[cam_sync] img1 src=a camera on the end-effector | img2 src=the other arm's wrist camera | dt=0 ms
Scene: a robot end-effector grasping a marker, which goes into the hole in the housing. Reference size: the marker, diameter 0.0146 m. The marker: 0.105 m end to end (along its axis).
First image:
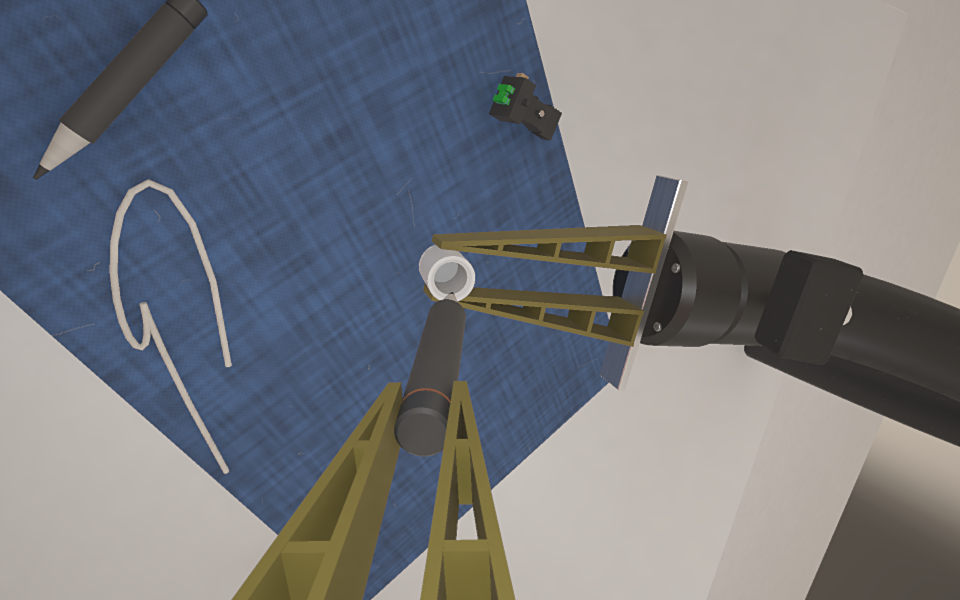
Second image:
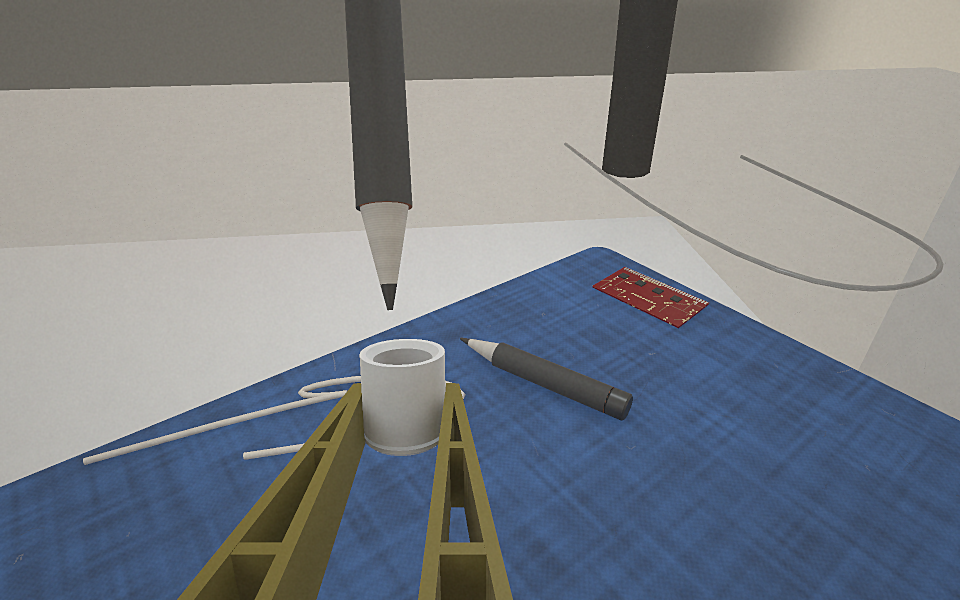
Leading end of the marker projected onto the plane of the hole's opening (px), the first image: (446, 285)
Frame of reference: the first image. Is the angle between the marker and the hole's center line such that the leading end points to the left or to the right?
Right
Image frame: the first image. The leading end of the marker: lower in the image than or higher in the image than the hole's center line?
Lower
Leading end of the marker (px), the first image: (452, 293)
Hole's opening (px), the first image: (451, 279)
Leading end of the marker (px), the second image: (390, 310)
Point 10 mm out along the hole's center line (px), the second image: (401, 314)
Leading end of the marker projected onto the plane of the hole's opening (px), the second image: (391, 349)
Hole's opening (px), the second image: (402, 351)
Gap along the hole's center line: 1.1 cm
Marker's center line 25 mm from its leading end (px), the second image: (384, 214)
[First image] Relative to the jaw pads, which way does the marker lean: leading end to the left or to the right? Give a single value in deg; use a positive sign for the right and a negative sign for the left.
0.0
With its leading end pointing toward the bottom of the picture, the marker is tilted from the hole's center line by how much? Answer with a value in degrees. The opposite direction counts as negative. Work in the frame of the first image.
-0.3
